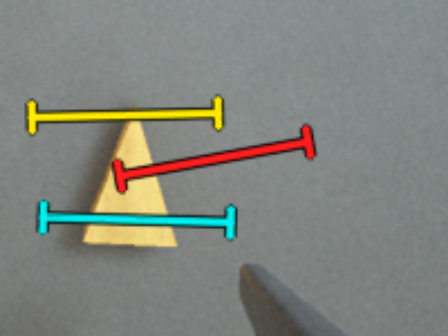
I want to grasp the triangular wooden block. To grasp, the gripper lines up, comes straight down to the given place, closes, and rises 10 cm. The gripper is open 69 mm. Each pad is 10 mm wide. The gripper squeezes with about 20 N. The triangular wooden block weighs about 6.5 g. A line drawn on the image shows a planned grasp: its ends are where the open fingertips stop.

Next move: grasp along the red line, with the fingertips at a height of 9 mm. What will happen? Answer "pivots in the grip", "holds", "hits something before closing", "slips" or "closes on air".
hits something before closing
